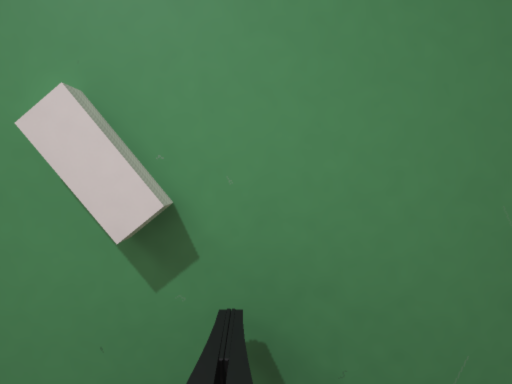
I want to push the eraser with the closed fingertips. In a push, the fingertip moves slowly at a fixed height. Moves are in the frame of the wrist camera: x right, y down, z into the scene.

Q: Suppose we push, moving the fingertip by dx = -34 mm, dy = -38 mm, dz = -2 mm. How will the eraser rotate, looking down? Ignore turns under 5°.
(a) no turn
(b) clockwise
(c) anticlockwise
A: a
